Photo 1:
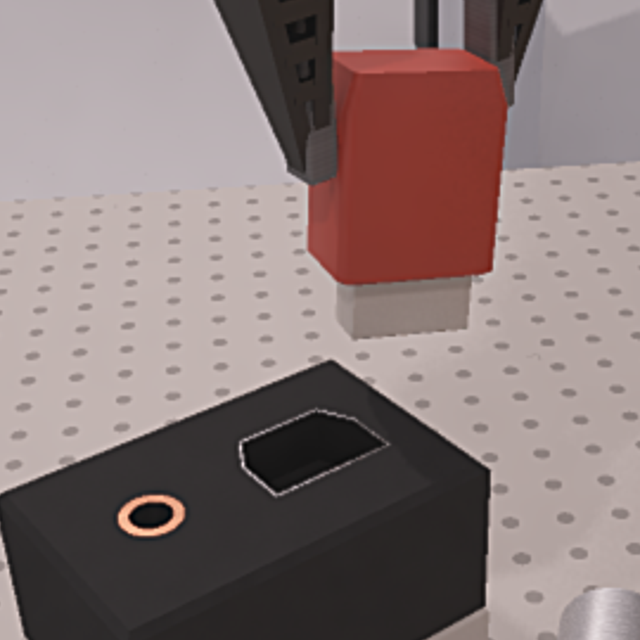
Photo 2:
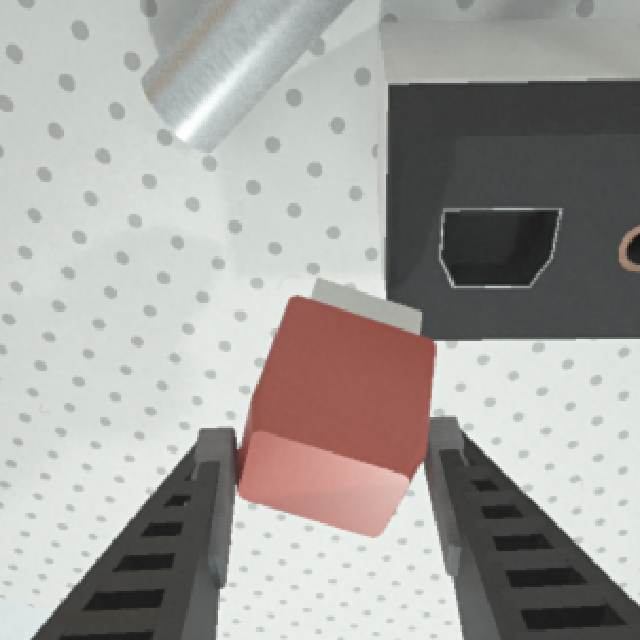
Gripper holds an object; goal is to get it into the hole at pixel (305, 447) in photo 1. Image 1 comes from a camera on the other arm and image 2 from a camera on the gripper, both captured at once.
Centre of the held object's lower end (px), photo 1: (395, 319)
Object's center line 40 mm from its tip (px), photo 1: (409, 88)
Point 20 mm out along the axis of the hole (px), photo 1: (299, 342)
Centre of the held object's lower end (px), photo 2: (359, 324)
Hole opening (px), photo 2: (496, 249)
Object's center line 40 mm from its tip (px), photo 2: (325, 467)
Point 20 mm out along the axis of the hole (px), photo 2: (513, 298)
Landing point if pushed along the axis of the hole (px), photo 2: (359, 301)
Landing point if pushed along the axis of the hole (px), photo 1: (395, 365)
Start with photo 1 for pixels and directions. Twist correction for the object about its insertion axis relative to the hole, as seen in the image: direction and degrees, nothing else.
counterclockwise 17.4°
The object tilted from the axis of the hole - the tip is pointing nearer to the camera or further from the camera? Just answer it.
Nearer
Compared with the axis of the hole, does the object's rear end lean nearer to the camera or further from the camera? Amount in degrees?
Further, 7.9 degrees
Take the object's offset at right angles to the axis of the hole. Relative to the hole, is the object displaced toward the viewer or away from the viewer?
Away from the viewer
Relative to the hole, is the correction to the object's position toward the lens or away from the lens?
Toward the lens
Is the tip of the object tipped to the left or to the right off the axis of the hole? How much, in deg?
Left, 4.0 degrees
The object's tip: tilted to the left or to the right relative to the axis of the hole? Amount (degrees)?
Left, 4.0 degrees
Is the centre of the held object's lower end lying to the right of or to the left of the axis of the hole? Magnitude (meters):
Right, 0.0158 m
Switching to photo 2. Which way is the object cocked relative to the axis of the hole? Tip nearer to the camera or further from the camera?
Nearer
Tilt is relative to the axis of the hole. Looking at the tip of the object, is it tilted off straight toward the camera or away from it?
Toward
